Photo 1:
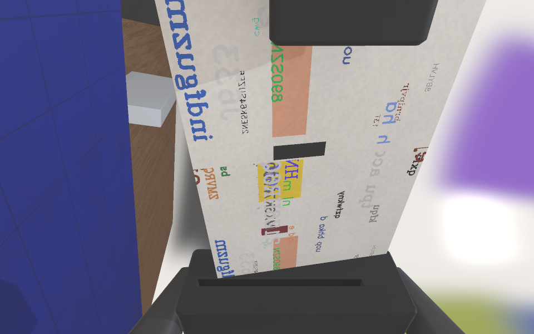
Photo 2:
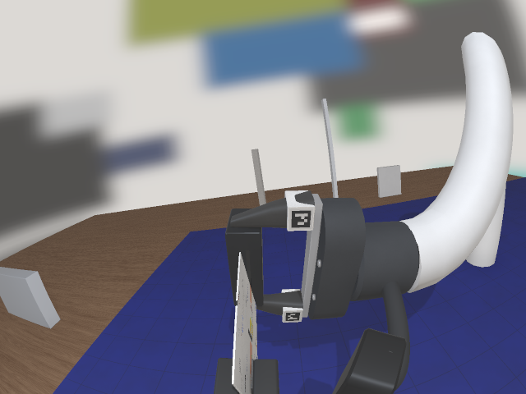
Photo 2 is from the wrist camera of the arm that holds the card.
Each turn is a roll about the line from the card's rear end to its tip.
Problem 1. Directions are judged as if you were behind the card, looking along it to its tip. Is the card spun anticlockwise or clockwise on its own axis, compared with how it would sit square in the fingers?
anticlockwise

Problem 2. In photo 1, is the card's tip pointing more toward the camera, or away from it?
away
